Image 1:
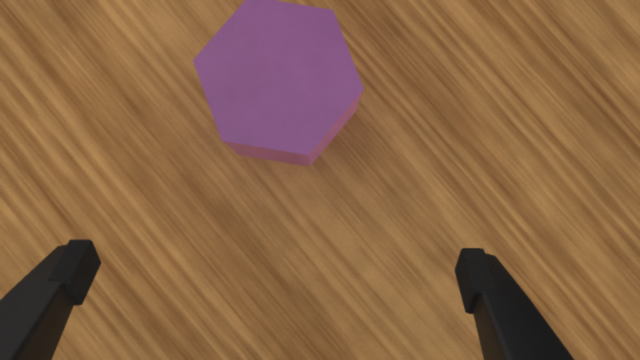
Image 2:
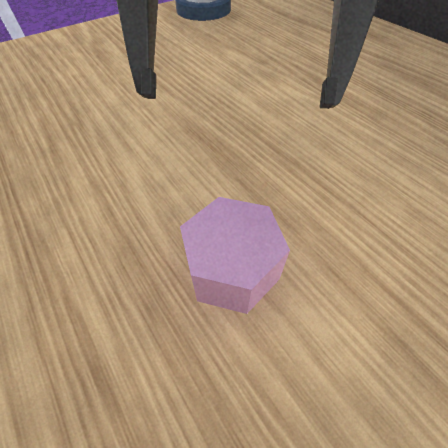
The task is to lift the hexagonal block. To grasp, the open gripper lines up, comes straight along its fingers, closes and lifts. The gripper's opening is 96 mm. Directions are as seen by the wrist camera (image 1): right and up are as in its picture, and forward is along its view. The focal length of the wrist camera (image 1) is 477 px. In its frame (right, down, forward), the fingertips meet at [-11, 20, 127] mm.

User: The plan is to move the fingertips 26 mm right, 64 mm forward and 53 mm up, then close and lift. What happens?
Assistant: A finger hits the hexagonal block on the way in.

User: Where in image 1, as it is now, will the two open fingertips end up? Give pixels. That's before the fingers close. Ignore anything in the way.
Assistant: [237, 94] and [476, 100]

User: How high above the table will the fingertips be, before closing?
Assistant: 25 mm

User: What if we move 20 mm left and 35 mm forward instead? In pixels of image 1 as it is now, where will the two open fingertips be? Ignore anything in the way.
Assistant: [85, 235] and [367, 241]

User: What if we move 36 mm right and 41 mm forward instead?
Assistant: [253, 233] and [524, 239]
